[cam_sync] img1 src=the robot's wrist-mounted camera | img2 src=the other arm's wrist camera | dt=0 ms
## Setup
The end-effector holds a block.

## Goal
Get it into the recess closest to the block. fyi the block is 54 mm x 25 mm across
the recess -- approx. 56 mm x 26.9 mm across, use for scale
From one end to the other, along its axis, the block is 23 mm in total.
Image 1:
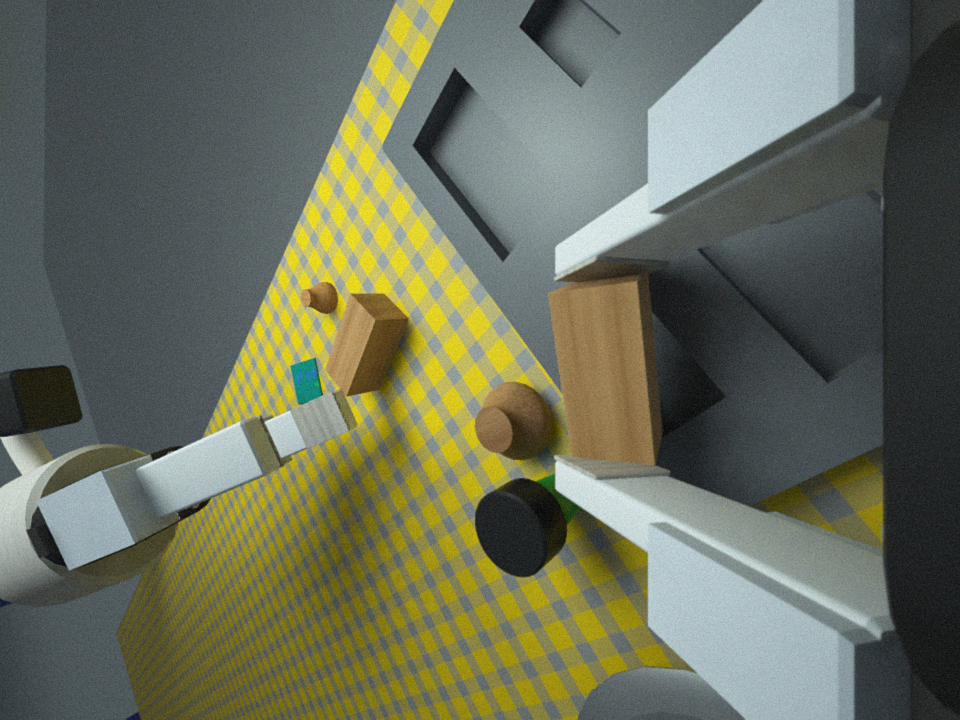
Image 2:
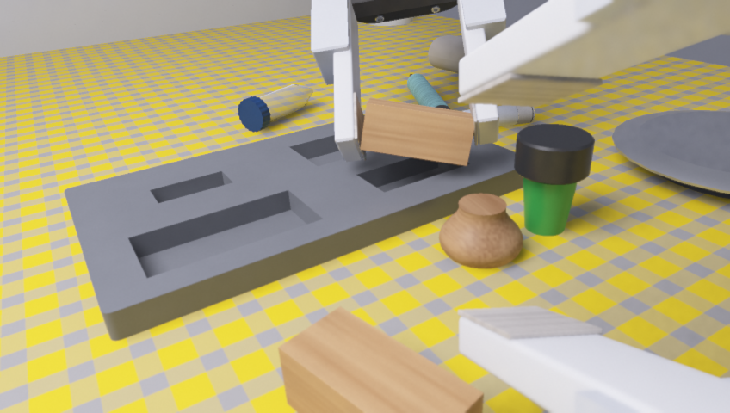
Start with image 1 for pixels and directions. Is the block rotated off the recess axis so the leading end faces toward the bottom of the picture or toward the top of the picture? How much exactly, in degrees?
12 degrees up
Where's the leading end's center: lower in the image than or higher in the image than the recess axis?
Higher
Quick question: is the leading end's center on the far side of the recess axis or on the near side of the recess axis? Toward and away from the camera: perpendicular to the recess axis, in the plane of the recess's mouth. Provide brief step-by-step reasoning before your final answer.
Image 1: leading end at (616,357), recess at (636,354)
Image 2: leading end at (413,152), recess at (413,169)
Let g be the gap along the axis, d the offset away from image 1's camera, and s the offset downward in image 1
s ≈ -0.9 mm
In image 1 it looks 6.6 mm out along the axis: 0.34 g + 0.94 d + 0.01 s = 6.6
In image 2 it looks 8.7 mm out along the axis: 0.91 g - 0.4 d + 0.1 s = 8.7
Solving: g = 11.0 mm, d = 3.1 mm
Final answer: Far side
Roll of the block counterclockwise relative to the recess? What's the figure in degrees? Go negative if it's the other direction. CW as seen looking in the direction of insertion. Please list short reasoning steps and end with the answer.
Across its leading end, its midline runs from (579,360) to (655,355)
Matched to the recess, that would run from (589,380) to (645,333)
So it's rolled about 37° clockwise
Final answer: -37
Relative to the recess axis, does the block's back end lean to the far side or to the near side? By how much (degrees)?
8 degrees to the near side
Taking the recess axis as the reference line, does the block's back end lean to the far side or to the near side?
Near side
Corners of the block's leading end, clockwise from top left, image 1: (569,283), (648,271), (662,432), (589,430)
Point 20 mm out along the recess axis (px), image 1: (614,361)
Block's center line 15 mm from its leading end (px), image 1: (607,371)
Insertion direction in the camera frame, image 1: [0.63, -0.13, 0.77]
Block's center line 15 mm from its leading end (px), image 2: (417,124)
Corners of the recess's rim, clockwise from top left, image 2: (356,174), (438,149), (469,164), (384,192)
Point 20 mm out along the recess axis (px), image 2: (413,134)
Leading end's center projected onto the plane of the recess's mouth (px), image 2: (413,171)
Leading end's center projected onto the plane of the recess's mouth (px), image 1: (627,354)
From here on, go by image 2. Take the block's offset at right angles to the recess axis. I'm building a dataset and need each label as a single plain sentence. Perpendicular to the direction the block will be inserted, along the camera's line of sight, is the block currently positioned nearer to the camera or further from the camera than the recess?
It is positioned nearer to the camera.
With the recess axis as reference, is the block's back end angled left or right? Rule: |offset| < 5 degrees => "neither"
Right
